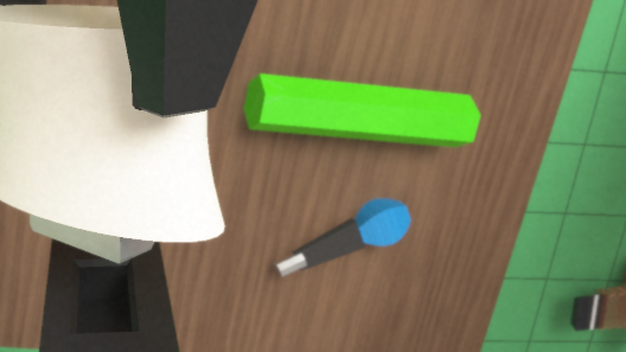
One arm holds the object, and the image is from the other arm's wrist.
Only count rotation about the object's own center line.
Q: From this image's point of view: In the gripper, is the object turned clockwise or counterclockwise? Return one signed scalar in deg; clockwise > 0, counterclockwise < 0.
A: -18
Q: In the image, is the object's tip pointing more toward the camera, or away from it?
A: Away
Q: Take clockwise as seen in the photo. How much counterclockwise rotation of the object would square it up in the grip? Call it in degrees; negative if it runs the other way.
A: -18
